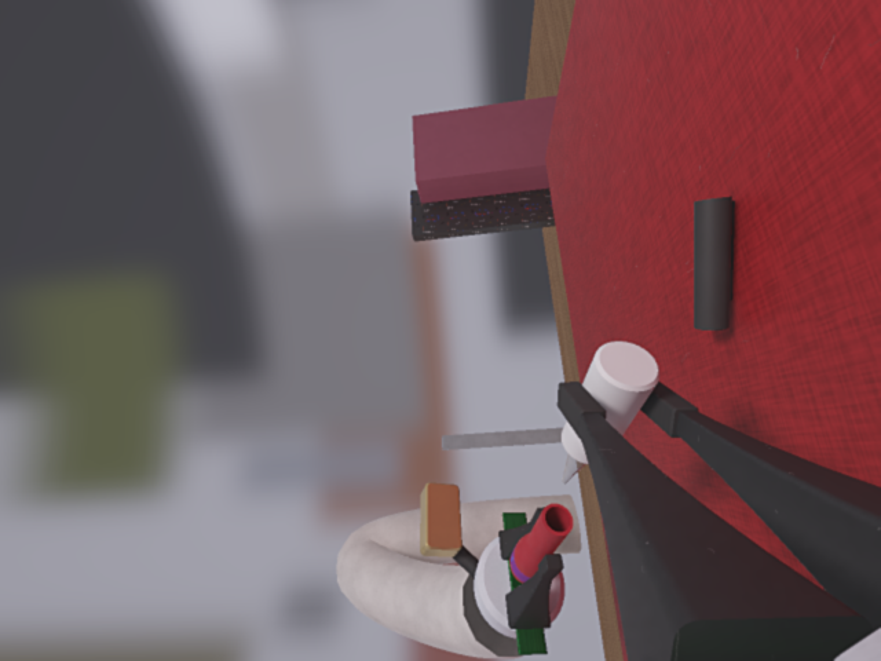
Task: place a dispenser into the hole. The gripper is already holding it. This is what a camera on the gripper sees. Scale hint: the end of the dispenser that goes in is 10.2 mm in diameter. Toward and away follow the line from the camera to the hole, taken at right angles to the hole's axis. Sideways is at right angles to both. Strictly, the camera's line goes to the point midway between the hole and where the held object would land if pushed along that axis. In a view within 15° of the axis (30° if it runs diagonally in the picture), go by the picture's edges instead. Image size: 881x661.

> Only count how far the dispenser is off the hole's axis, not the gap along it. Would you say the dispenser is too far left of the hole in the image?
Yes
